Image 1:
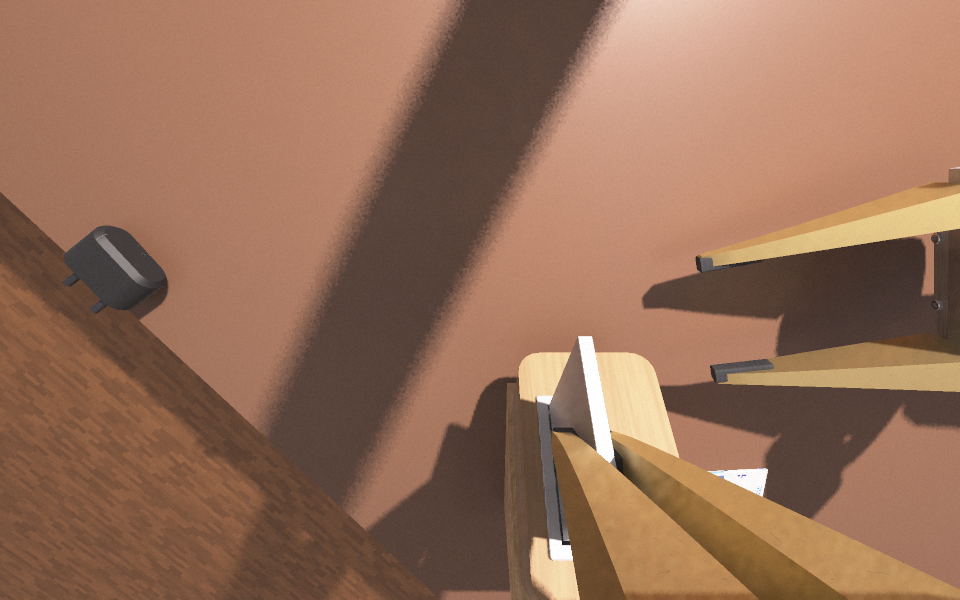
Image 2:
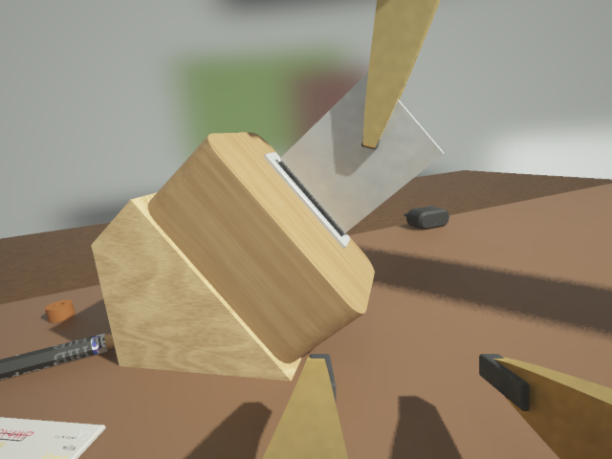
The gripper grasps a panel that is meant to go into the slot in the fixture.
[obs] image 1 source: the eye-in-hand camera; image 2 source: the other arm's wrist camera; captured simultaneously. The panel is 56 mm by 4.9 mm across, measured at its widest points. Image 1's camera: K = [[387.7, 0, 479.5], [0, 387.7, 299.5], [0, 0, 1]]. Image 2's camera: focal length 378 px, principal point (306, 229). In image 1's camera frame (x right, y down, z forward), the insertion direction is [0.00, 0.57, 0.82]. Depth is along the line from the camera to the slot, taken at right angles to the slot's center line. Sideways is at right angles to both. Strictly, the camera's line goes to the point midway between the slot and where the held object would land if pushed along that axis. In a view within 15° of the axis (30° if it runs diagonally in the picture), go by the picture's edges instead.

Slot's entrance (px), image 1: (561, 468)
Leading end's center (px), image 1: (561, 466)
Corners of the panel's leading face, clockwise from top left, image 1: (549, 404), (559, 404), (575, 540), (563, 540)
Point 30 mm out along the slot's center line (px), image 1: (575, 451)
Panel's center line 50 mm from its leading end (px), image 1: (586, 434)
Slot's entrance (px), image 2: (309, 197)
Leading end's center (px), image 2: (313, 195)
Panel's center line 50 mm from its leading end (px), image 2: (381, 134)
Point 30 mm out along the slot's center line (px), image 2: (349, 162)
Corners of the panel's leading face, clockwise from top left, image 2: (279, 158), (282, 158), (346, 231), (344, 233)
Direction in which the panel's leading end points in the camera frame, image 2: [-0.71, 0.61, 0.35]
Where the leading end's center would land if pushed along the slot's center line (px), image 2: (310, 198)
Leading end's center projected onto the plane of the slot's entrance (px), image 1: (560, 467)
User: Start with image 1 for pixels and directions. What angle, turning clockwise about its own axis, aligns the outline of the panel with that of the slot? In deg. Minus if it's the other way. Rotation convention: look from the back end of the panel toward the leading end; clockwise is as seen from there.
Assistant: 0.0
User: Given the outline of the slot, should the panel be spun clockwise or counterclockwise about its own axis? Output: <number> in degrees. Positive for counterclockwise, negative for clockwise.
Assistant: 0.0
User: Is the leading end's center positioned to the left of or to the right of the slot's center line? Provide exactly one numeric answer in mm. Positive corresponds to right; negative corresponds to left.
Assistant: -1
